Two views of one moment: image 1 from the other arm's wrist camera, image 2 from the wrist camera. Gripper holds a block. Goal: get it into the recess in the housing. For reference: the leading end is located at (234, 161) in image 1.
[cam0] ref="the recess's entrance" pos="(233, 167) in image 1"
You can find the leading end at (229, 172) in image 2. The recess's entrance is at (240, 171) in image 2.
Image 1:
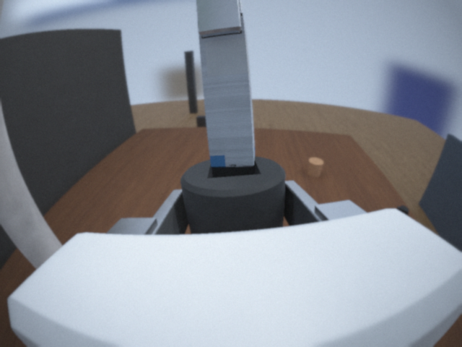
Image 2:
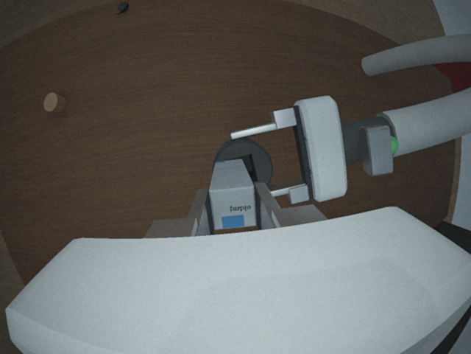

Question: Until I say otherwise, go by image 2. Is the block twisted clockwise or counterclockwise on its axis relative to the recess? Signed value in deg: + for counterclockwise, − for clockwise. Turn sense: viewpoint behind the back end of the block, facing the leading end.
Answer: -9

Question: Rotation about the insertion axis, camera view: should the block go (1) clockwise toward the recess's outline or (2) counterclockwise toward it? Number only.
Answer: 2

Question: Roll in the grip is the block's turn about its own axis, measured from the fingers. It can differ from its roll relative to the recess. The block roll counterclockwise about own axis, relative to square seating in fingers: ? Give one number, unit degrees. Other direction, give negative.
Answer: 0

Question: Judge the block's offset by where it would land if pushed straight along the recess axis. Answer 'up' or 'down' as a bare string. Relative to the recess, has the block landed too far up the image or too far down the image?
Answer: down

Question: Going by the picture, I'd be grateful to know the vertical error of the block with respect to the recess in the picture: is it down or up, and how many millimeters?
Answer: Down, 1.3 mm

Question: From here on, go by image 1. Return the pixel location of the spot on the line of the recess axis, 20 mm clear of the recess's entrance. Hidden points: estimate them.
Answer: (230, 133)

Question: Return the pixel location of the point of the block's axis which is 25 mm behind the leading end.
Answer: (231, 120)

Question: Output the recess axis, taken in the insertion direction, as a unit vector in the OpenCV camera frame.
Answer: [0.08, 0.94, 0.35]

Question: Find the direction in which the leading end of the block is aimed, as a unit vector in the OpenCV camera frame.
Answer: [0.08, 0.94, 0.35]

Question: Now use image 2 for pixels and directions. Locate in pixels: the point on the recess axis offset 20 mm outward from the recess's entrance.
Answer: (242, 176)

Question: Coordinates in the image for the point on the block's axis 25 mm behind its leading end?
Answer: (230, 180)

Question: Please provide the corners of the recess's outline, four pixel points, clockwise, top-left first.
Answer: (223, 161), (251, 153), (258, 181), (230, 188)

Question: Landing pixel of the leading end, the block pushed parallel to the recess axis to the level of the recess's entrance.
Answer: (229, 172)

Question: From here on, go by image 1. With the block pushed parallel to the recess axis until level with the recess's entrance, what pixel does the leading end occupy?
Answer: (234, 162)

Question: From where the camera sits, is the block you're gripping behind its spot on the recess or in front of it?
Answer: Behind
